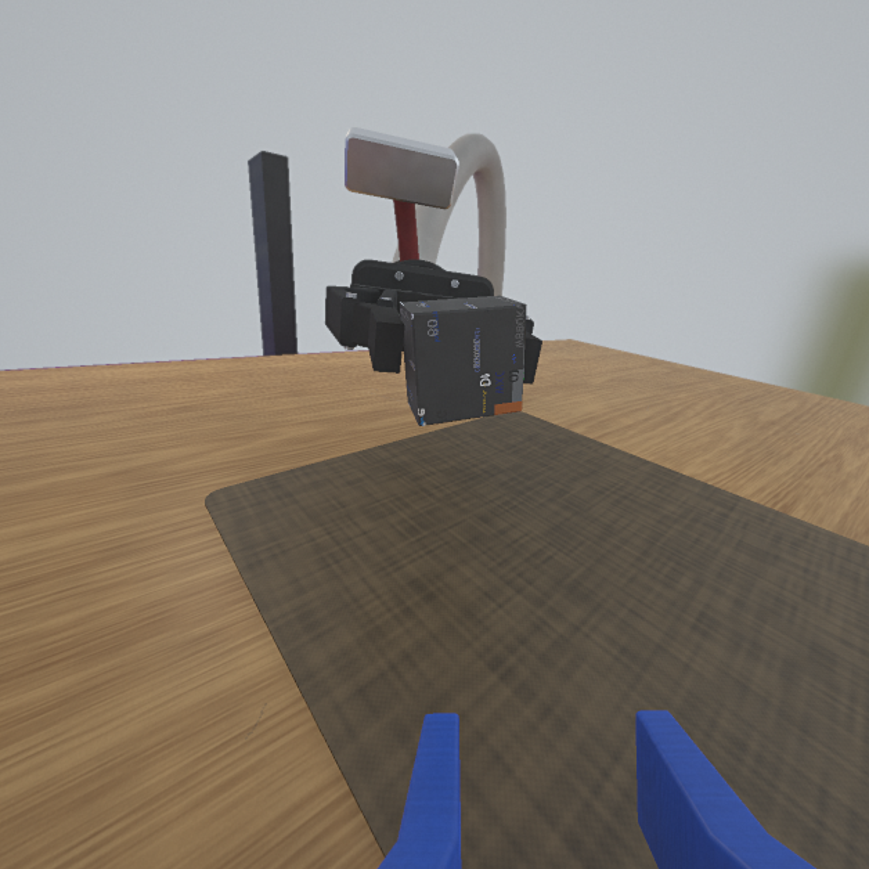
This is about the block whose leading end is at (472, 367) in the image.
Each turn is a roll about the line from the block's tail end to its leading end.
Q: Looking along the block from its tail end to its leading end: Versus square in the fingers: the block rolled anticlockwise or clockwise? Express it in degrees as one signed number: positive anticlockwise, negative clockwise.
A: -10
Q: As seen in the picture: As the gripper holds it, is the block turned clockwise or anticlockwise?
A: anticlockwise
